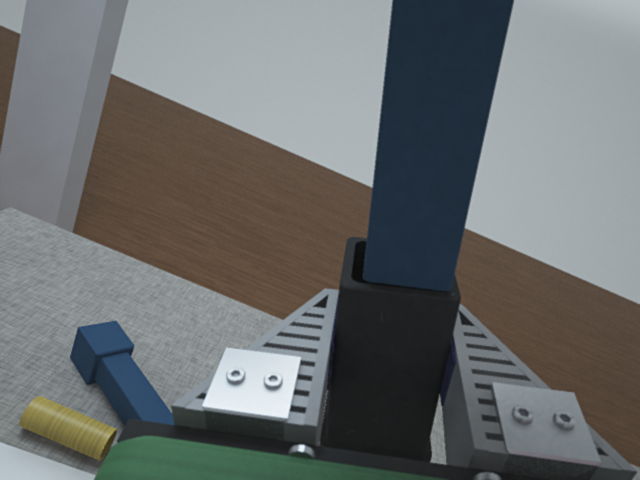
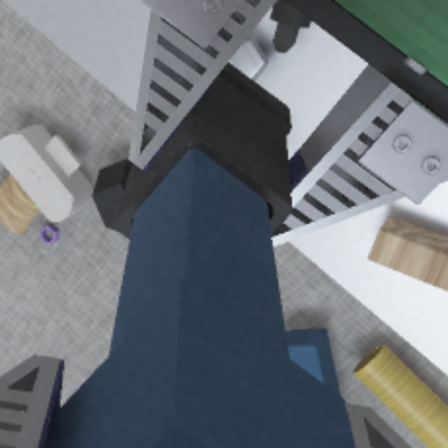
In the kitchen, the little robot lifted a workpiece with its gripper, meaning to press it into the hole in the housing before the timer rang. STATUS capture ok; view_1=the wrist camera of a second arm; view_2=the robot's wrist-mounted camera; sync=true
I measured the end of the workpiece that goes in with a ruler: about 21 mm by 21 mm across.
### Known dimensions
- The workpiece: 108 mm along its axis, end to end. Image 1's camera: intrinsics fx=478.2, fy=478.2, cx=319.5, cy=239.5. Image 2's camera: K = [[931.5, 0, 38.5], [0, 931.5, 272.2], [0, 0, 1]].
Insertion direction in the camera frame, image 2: [0.20, -0.48, 0.86]
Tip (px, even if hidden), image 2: [199, 209]
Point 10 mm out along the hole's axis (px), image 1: [403, 229]
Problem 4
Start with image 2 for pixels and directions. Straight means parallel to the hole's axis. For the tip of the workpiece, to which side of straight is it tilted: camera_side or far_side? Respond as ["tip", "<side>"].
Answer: ["tip", "far_side"]
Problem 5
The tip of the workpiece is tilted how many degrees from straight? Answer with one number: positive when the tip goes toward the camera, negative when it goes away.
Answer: -3°
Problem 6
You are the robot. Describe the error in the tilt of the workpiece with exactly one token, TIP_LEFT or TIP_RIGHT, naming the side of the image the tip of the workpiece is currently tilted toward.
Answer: TIP_LEFT
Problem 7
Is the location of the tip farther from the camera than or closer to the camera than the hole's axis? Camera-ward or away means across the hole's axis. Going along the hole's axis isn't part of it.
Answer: Closer
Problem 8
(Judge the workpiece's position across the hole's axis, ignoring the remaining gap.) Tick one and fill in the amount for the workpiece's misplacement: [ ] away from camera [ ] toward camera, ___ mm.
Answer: Toward camera, 2.5 mm
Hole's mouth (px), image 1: [398, 264]
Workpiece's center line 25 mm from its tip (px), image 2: [198, 258]
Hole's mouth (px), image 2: [201, 218]
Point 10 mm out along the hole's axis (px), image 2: [198, 238]
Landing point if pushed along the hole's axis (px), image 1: [405, 268]
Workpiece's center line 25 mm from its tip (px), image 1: [420, 173]
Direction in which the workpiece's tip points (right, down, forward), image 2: [0.16, -0.44, 0.88]
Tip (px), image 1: [406, 265]
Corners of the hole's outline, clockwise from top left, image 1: [355, 240], [440, 249], [450, 293], [350, 281]
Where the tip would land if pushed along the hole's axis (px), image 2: [199, 207]
